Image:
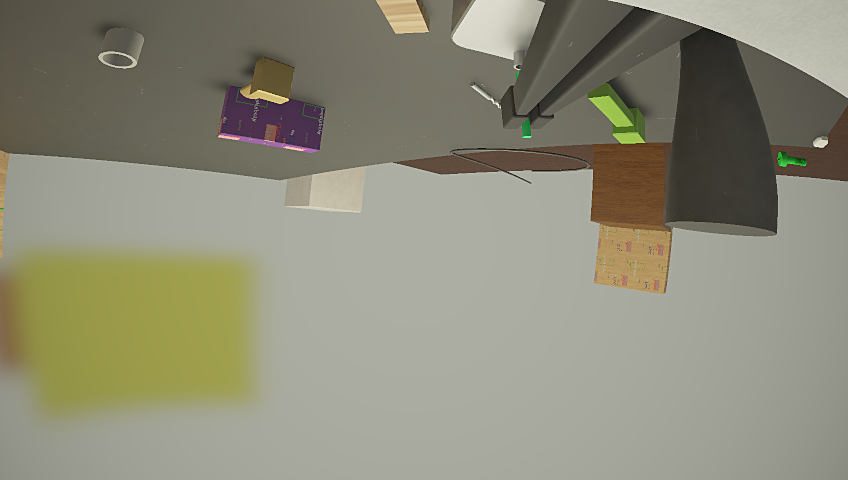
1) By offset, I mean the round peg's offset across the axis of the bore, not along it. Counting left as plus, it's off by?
0.8 mm
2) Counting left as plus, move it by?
-0.8 mm
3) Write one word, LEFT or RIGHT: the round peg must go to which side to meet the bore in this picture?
RIGHT
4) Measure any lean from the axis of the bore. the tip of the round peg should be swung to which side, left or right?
right
